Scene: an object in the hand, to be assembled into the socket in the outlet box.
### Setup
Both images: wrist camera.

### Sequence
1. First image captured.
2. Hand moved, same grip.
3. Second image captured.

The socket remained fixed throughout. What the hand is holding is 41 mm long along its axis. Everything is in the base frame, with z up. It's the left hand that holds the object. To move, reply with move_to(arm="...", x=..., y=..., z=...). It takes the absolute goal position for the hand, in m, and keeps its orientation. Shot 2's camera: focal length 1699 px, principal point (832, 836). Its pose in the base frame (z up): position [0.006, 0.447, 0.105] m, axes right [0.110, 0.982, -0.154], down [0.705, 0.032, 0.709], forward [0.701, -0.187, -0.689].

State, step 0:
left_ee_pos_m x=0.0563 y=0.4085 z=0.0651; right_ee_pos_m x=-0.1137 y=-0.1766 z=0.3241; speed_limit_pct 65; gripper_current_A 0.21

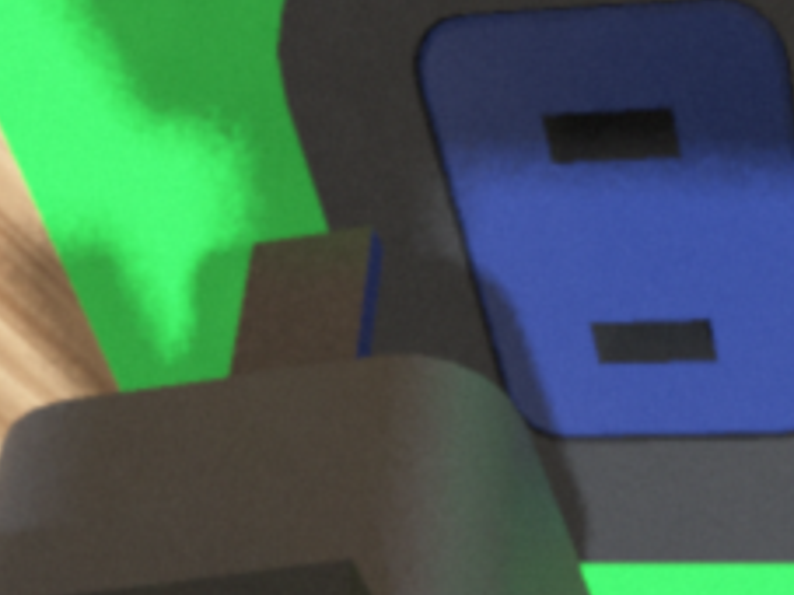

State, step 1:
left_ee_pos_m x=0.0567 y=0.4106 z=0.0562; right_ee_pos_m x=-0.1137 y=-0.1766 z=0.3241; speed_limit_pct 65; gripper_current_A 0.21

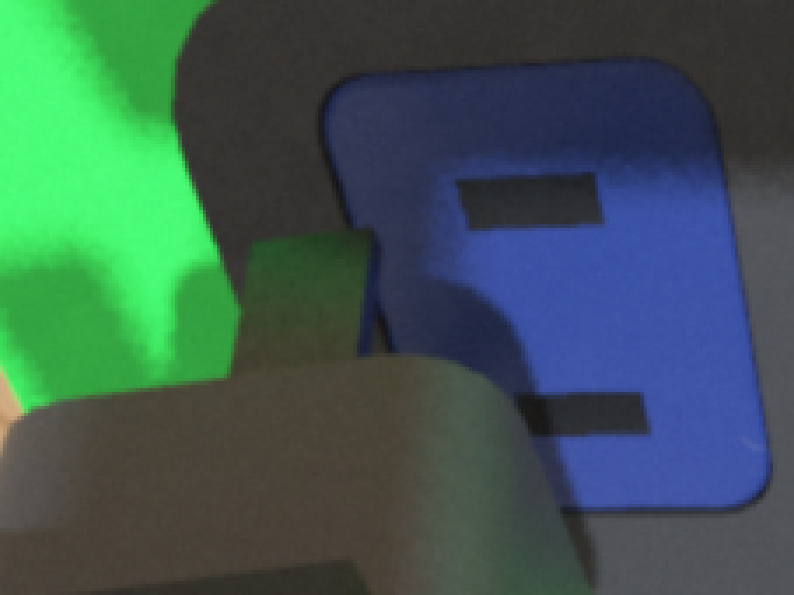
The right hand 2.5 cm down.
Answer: move_to(arm="right", x=-0.1137, y=-0.1766, z=0.2991)
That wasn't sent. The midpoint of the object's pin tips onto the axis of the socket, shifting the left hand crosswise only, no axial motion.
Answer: move_to(arm="left", x=0.0577, y=0.4203, z=0.0562)
